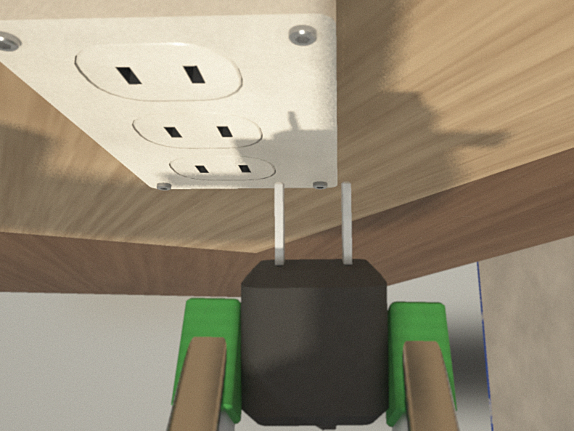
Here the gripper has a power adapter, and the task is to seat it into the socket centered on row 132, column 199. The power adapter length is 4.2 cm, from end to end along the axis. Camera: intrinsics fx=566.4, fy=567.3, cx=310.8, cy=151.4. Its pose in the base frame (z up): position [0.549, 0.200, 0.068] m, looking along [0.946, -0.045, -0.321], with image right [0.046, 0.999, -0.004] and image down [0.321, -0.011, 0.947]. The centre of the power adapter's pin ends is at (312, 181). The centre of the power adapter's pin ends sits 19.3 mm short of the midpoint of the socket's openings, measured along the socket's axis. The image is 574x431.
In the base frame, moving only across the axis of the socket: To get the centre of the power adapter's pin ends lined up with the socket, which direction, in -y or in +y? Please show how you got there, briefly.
Move right ≈ -24.7 mm, along [0.16, 0.99, 0.00]
Move away from the camera ≈ 27.5 mm, along [0.99, -0.16, 0.00]
y: -24.7 × 0.99 + 27.5 × -0.16 = -28.9 mm
Answer: -y
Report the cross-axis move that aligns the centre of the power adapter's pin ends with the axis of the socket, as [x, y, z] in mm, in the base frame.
[23.1, -28.8, 0.0]
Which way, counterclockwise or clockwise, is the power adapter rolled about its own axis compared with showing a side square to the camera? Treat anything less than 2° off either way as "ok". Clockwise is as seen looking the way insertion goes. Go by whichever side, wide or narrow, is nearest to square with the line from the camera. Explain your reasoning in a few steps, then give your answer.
Across its leading end, its midline runs from (275, 182) to (349, 181)
Square to the camera, that would run from (275, 182) to (349, 181)
So it's rolled about 0°
Answer: ok
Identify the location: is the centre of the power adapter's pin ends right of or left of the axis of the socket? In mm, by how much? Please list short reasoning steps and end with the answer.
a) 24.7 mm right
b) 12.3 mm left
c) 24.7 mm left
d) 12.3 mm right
Leading end at (312, 181), socket at (199, 132)
Gap along the axis ≈ 19.3 mm
Pushed straight in, it lands at (313, 89)
Its miss has a component of 111.2 px right
Scale that way ≈ 4.51 px/mm
Offset = 111.2 / 4.51 = 24.7 mm
Answer: a
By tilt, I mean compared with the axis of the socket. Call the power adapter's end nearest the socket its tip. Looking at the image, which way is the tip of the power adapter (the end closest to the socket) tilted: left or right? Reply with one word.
left
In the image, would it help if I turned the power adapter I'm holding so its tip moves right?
Yes
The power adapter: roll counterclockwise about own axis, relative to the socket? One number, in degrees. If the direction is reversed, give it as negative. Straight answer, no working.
-2
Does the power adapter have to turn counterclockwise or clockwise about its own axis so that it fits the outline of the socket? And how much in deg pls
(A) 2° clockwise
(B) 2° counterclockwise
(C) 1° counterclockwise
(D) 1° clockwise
B
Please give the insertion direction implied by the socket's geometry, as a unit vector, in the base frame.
[0.00, 0.00, -1.00]
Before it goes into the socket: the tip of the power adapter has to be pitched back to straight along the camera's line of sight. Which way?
Away from the lens
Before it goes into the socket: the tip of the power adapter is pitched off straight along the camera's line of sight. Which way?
Toward the lens
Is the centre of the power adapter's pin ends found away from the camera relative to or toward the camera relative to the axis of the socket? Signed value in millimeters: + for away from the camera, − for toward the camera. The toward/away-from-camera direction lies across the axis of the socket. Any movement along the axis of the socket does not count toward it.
-27.5
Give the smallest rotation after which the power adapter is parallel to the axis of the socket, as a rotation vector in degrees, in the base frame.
[0, -15, 0]
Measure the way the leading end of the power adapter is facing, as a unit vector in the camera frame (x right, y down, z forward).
[-0.01, -1.00, 0.06]
